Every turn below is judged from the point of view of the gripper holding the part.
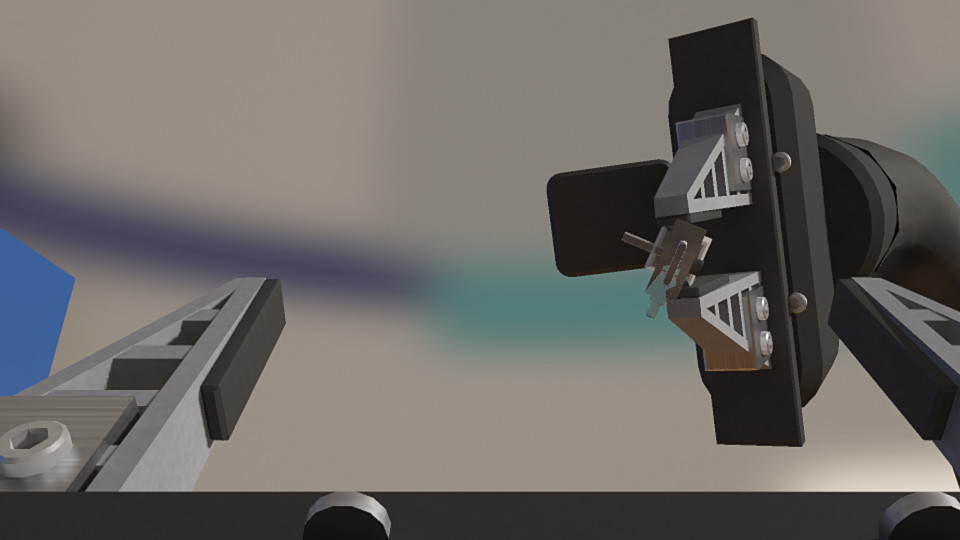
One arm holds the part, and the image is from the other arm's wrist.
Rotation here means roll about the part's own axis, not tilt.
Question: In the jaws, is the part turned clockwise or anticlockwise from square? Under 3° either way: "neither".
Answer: Anticlockwise
